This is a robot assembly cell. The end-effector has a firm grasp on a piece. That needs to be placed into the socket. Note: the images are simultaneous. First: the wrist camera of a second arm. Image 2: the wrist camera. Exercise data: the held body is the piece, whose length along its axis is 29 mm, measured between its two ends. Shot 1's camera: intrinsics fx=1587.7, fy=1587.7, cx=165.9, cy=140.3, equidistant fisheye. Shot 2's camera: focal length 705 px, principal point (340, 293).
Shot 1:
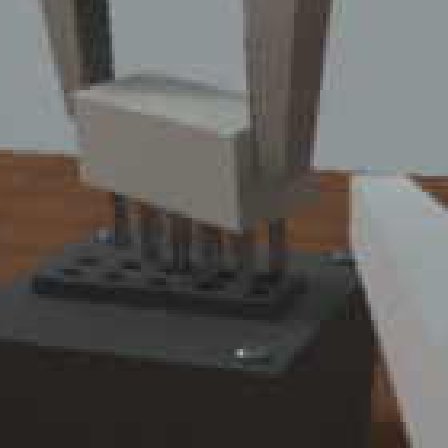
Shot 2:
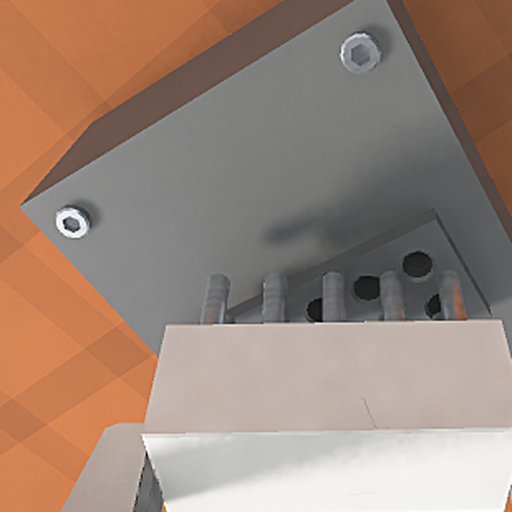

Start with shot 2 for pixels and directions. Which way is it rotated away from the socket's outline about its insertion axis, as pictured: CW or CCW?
CW
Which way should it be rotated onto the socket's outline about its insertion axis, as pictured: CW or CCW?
CCW
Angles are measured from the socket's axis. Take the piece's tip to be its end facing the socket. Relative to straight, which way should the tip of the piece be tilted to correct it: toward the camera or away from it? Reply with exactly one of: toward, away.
away
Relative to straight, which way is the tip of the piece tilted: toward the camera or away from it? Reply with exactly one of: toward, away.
toward
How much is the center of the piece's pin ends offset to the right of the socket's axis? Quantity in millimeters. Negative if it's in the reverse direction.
-0.4
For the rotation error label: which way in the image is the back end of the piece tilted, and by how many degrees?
Right, 3°
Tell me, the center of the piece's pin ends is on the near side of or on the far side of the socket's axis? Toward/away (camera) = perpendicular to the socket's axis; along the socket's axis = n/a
Near side
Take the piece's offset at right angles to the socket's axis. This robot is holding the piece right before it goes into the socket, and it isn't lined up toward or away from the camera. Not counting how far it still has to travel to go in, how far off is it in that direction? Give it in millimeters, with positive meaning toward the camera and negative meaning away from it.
+6.6 mm
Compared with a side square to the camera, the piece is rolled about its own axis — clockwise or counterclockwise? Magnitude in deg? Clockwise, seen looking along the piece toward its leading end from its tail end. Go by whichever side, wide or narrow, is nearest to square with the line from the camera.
0°
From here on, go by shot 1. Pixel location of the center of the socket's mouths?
(169, 275)
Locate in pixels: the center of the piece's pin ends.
(198, 260)
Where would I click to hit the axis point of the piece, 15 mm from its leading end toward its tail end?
(192, 179)
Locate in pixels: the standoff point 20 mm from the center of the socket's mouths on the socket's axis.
(171, 160)
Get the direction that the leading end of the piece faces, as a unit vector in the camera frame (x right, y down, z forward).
[0.08, 0.95, 0.30]
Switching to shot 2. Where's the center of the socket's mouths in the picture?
(334, 331)
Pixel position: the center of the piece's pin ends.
(333, 301)
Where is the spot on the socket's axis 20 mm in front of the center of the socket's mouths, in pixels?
(330, 426)
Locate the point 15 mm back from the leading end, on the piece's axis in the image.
(335, 382)
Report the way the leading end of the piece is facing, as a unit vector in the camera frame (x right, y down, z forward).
[-0.02, -0.68, 0.73]
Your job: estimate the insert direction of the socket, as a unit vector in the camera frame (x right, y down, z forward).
[0.02, -0.56, 0.83]
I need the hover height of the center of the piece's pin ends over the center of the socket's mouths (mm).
1.6
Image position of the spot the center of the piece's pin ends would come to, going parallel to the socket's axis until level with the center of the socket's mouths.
(334, 294)
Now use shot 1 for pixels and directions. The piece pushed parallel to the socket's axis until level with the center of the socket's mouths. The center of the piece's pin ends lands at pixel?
(198, 269)
